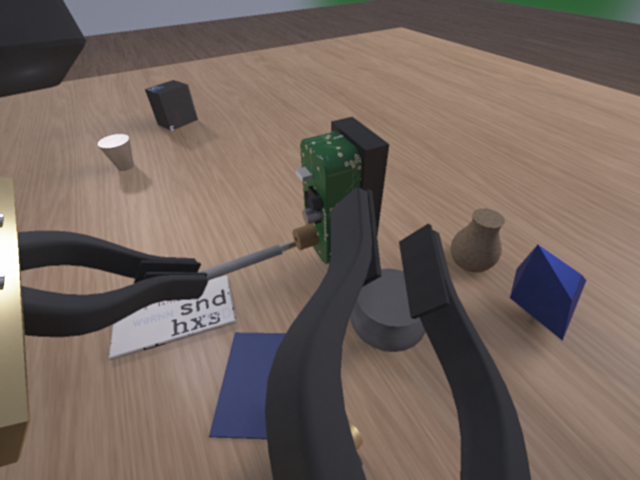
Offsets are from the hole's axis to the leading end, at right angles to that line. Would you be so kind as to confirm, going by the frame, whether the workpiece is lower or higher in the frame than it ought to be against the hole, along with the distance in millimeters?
Lower, 1.8 mm
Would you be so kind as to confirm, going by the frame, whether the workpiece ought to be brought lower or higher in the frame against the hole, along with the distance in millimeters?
Higher, 1.8 mm
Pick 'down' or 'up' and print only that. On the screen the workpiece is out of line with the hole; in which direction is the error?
down
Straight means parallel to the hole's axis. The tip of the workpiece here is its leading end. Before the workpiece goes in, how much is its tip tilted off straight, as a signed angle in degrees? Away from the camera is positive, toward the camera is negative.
+13°
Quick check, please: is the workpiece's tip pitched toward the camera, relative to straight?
No
